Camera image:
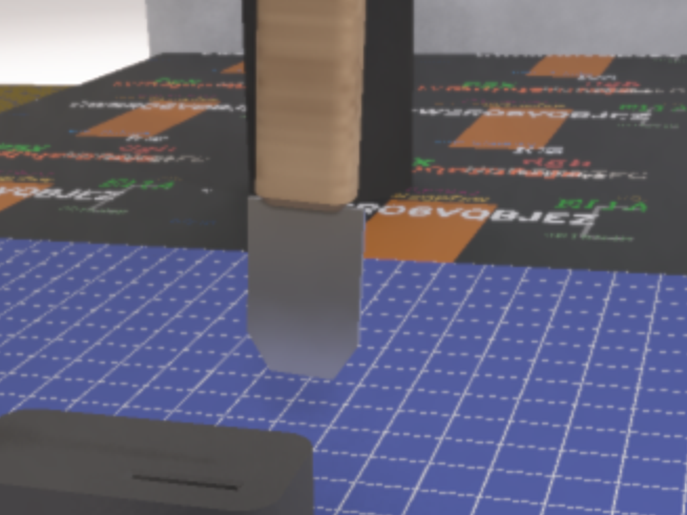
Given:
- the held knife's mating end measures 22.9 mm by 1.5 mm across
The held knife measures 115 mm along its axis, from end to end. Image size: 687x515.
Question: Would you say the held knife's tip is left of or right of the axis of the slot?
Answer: Right
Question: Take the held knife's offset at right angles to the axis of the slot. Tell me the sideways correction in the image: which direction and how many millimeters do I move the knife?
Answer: Left, 25.6 mm
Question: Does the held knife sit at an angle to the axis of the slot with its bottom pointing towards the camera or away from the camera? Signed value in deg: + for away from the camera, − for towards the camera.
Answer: 3
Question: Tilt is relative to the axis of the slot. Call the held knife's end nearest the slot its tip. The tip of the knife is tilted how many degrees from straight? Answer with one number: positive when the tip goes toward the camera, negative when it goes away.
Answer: -3°
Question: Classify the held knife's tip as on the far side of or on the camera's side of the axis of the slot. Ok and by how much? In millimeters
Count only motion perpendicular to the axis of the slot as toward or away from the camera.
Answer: 0.9 mm to the camera's side
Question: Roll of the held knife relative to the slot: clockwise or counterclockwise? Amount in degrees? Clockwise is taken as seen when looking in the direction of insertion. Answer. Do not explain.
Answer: 2° clockwise
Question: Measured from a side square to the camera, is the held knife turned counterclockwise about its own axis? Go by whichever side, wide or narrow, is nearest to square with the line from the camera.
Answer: No
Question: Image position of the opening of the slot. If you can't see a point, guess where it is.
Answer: (182, 479)
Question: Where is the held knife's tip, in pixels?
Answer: (301, 374)
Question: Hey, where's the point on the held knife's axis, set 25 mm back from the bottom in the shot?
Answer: (304, 256)
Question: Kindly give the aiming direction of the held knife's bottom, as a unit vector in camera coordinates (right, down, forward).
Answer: [0.01, 0.89, 0.45]
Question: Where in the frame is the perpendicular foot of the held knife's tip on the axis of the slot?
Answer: (175, 379)
